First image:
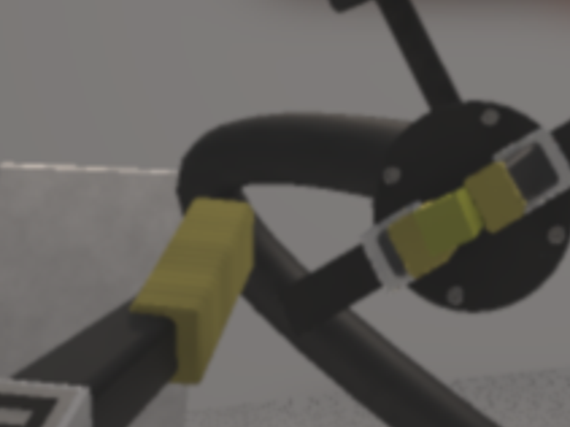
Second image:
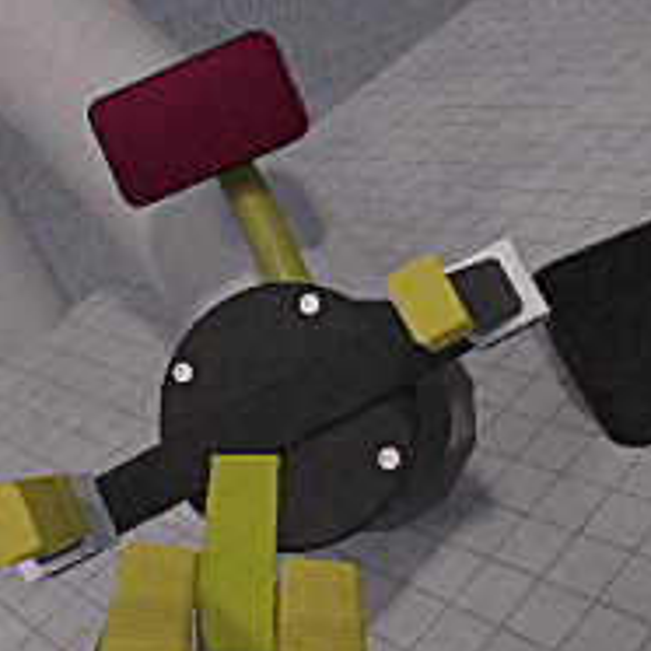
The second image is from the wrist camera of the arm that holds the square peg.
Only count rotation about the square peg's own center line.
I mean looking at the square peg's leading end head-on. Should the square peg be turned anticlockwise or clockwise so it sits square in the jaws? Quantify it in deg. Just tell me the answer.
anticlockwise, 6°

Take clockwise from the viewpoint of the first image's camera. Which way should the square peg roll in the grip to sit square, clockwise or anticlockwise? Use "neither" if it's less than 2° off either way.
anticlockwise

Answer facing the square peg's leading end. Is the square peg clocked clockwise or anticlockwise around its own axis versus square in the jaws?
clockwise

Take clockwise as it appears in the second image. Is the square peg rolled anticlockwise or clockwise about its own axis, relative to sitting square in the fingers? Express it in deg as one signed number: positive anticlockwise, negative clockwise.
6
